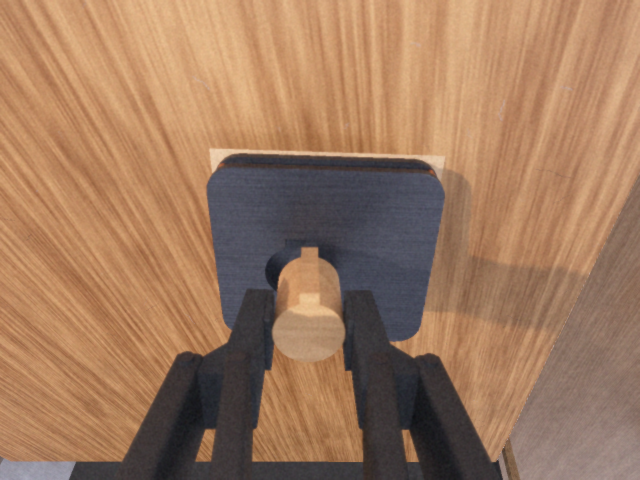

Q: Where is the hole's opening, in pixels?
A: (296, 274)
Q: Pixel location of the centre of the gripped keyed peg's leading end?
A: (308, 282)
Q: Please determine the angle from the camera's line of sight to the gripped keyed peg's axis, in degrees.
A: 32 deg
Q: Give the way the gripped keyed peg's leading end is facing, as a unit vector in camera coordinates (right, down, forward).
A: [-0.02, -0.44, 0.90]
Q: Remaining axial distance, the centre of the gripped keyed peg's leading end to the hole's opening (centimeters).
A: 0.92 cm
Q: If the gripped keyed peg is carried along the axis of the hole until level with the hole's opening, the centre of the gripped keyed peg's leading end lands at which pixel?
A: (310, 271)
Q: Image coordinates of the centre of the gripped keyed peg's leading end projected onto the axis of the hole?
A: (294, 285)
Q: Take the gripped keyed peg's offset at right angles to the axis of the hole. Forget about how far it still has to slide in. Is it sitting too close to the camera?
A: Yes
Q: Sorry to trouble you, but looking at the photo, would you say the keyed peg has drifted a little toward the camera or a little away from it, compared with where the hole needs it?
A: toward
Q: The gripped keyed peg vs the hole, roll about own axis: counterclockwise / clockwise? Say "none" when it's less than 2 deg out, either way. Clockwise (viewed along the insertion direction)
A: none
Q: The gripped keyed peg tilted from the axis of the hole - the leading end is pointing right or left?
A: left
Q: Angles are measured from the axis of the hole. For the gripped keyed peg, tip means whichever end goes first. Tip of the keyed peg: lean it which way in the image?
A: Right
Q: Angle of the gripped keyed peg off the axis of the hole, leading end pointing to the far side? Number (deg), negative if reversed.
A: 6
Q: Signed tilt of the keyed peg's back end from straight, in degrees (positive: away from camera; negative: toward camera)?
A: -6°
